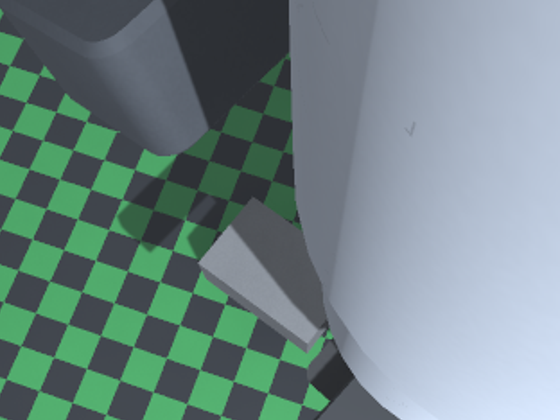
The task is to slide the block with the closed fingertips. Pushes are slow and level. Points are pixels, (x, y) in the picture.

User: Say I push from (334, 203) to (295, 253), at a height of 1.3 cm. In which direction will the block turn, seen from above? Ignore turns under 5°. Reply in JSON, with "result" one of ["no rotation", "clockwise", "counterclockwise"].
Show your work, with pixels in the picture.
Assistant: In the picture, it goes mostly down.
The center of mass is at (280, 276).
The push's line passes through the center of mass.
Pushing down, through the center of mass, slides it with almost no turn.
Answer: {"result": "no rotation"}
